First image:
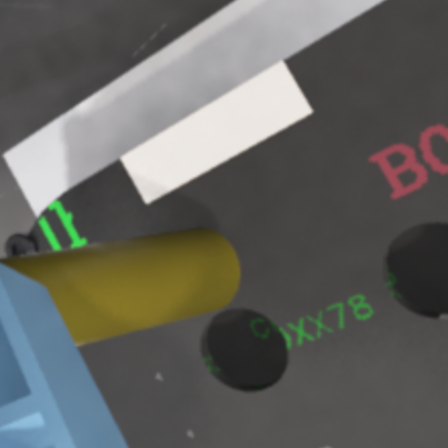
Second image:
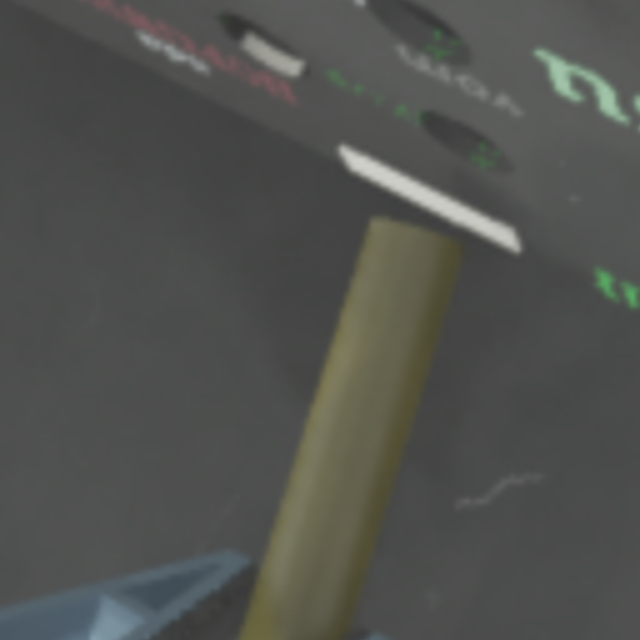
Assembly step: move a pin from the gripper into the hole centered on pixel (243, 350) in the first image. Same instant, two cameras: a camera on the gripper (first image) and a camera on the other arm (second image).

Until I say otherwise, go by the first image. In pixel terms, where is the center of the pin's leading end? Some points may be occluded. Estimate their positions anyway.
[202, 269]

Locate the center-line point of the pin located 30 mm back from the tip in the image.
[78, 295]

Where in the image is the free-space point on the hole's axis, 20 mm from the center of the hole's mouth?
[204, 389]

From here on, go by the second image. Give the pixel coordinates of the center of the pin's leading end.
[419, 232]

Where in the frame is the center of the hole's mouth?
[466, 143]

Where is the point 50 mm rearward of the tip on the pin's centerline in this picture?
[310, 584]

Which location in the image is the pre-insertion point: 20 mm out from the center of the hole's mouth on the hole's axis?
[388, 268]

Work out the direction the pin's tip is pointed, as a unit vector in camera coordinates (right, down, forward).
[0.27, -0.94, 0.21]

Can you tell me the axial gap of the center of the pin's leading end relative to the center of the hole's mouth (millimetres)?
10 mm

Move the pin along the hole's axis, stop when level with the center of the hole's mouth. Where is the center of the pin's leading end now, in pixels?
[455, 174]

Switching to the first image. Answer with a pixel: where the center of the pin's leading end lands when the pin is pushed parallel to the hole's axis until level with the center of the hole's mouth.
[222, 256]

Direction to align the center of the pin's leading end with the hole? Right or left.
Right

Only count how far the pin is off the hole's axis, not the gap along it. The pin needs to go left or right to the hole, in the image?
Right

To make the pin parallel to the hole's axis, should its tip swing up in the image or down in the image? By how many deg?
Up, 4 deg

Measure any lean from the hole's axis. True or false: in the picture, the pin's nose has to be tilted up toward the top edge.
True

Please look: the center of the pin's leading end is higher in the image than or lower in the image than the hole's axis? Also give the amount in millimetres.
Higher, 16 mm

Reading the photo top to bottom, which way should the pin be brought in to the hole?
Toward the bottom

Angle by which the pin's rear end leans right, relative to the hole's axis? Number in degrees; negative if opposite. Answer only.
-16

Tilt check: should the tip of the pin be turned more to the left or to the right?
left
